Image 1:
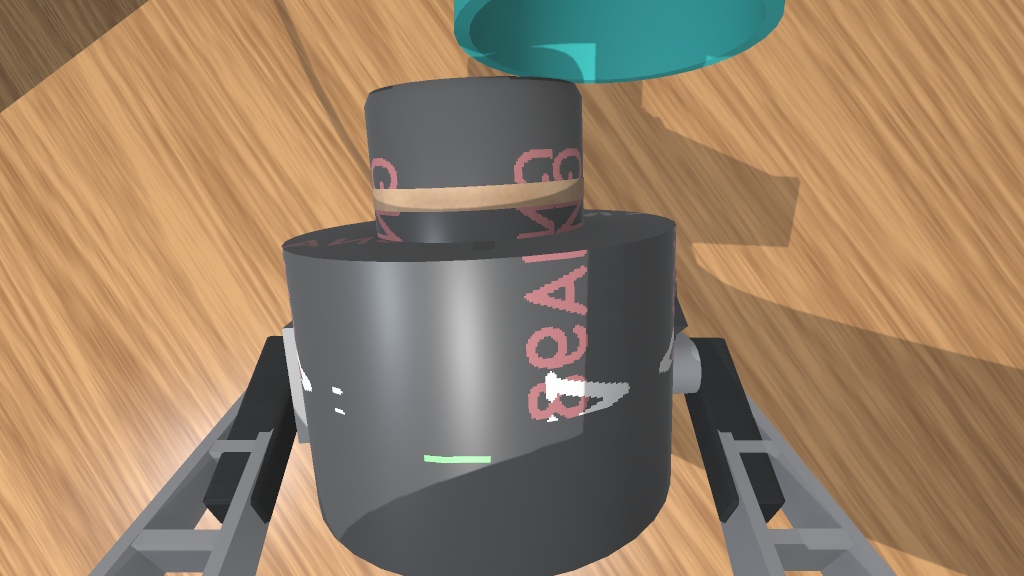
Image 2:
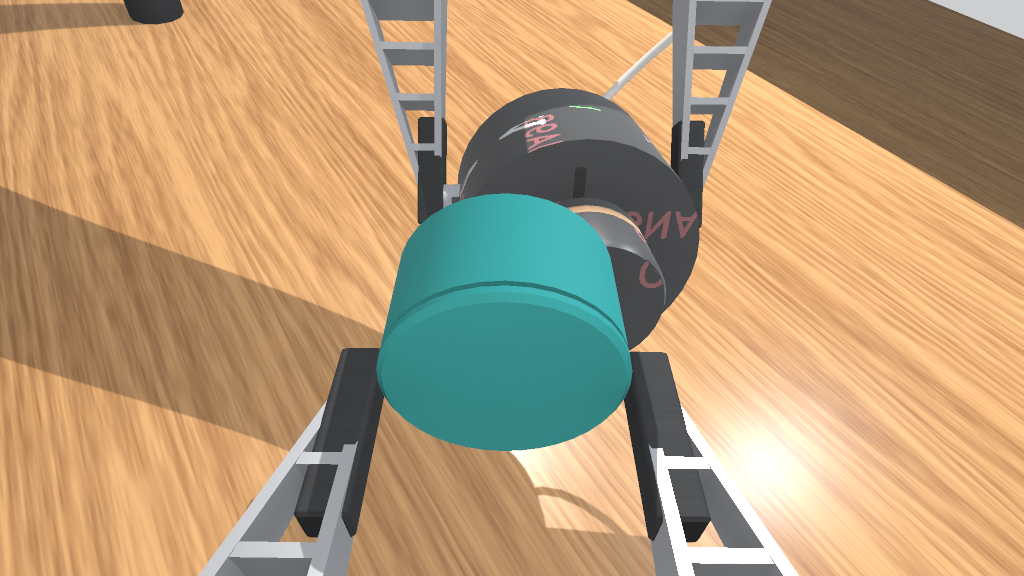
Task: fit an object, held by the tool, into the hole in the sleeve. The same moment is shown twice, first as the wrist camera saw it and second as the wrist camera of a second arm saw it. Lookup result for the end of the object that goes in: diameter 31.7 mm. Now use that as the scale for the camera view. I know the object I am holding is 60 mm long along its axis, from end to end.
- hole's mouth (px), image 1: (610, 36)
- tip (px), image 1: (473, 92)
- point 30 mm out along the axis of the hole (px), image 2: (506, 192)
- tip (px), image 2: (591, 309)
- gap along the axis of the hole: 4.1 mm
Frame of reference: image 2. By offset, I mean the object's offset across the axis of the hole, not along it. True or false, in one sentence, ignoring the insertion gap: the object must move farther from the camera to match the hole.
False, it must not move farther from the camera.
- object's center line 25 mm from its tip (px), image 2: (573, 248)
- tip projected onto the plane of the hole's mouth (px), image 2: (593, 323)
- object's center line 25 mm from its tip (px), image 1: (483, 259)
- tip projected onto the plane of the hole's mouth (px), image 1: (473, 63)
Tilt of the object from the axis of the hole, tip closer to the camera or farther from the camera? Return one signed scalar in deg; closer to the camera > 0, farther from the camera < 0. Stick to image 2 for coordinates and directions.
9
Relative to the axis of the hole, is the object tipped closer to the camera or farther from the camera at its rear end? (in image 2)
farther
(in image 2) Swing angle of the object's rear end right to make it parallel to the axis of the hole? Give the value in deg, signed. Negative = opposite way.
4
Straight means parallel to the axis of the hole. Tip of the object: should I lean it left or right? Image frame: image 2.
Left.
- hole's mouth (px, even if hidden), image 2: (505, 282)
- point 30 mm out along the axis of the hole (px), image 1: (605, 272)
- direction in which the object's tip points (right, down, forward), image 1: [-0.05, -0.97, -0.23]
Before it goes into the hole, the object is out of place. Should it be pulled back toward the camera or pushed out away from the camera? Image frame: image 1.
Pulled back
